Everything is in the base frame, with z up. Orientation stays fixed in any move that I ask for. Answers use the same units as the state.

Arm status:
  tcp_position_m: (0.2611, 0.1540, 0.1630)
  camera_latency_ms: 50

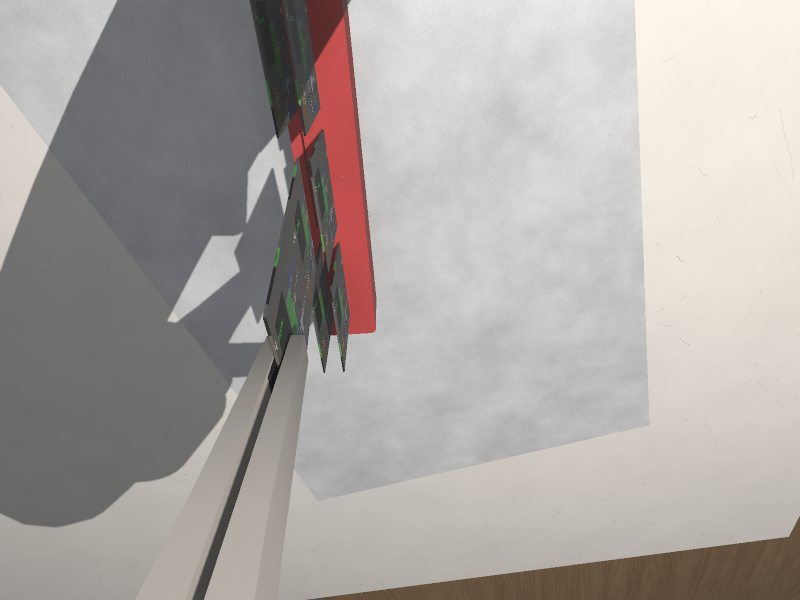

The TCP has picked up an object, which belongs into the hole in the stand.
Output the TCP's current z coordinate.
0.1630 m
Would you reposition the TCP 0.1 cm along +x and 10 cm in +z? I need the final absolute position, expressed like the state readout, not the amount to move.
(0.2621, 0.1540, 0.2630)
